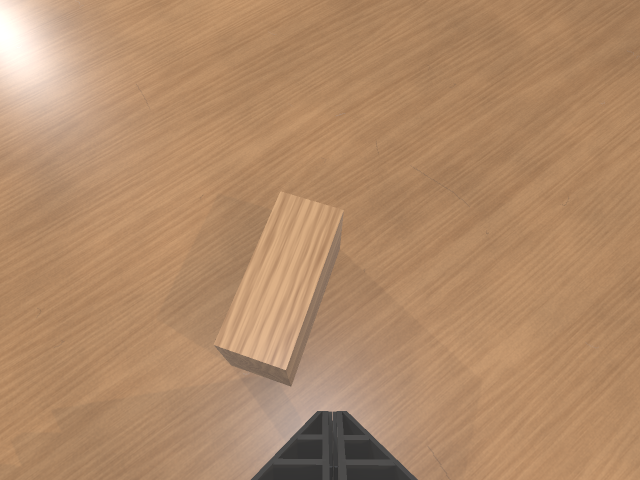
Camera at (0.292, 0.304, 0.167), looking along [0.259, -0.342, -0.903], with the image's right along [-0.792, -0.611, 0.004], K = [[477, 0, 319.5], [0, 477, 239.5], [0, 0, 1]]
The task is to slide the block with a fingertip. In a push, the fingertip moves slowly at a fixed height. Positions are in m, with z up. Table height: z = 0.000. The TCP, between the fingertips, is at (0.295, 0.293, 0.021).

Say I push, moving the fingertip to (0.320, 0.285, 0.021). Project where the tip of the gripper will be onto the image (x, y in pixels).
(282, 348)

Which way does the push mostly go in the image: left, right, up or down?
up

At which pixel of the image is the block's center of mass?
(285, 289)

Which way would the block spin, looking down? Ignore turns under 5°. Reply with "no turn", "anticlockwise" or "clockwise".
clockwise

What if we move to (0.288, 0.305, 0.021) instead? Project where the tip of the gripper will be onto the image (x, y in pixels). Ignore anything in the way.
(326, 479)
